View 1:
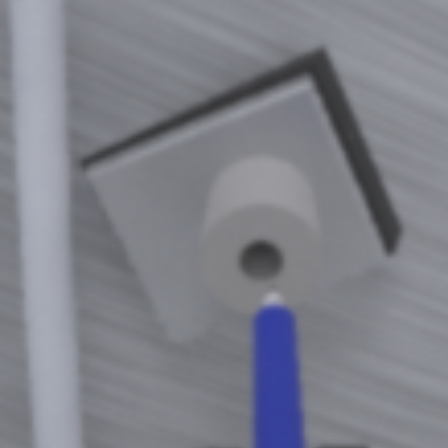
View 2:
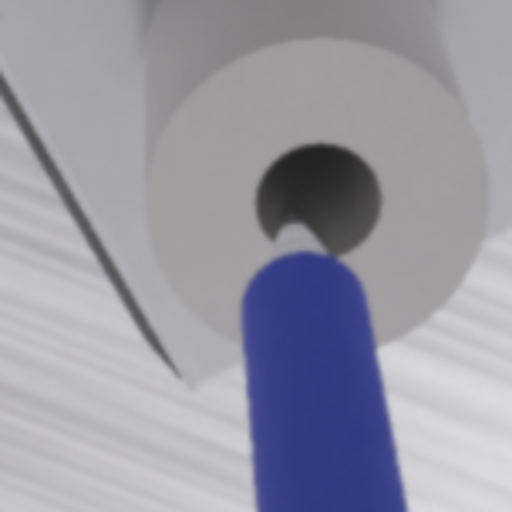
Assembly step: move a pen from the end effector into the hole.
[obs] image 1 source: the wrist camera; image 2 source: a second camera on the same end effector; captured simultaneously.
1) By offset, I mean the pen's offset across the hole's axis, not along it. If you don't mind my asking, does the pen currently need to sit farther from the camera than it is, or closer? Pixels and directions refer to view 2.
farther
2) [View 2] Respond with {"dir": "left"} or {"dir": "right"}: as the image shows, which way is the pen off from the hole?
{"dir": "left"}
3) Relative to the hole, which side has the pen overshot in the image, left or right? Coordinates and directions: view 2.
Left
